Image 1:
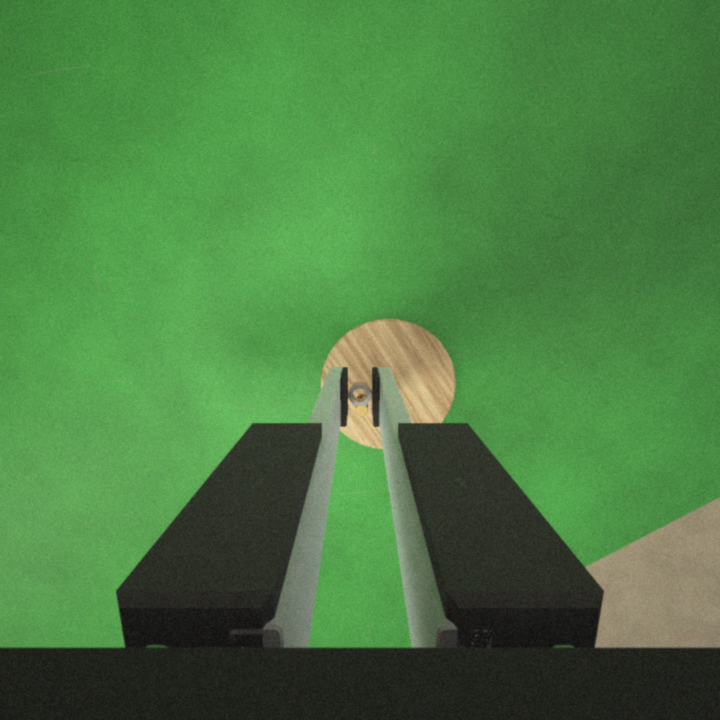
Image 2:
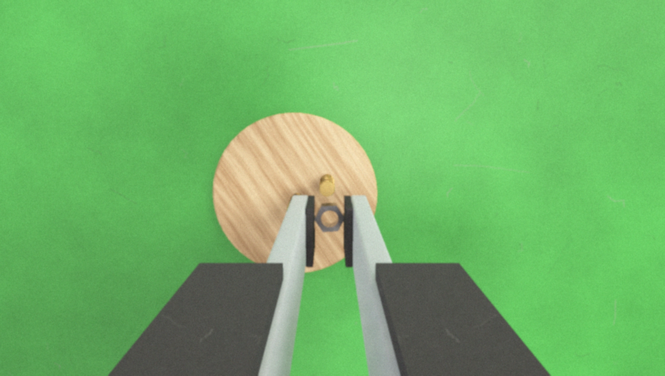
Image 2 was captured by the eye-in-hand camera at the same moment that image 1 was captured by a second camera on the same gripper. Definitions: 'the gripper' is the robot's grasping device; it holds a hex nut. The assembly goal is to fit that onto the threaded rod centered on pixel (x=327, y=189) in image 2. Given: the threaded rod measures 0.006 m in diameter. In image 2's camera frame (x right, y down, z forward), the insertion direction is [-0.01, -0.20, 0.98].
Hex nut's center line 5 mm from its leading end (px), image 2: (329, 218)
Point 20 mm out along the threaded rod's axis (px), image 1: (361, 427)
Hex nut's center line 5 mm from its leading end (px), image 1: (359, 395)
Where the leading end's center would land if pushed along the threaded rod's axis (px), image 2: (329, 213)
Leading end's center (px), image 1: (359, 392)
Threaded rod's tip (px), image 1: (361, 410)
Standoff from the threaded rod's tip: 2.2 mm
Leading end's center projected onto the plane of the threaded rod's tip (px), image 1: (359, 390)
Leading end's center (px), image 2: (329, 215)
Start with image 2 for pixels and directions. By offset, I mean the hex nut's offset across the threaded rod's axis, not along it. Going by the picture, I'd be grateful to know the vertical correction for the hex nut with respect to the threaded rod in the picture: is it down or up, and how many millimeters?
Up, 9.5 mm
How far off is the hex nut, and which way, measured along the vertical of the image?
9.5 mm toward the bottom
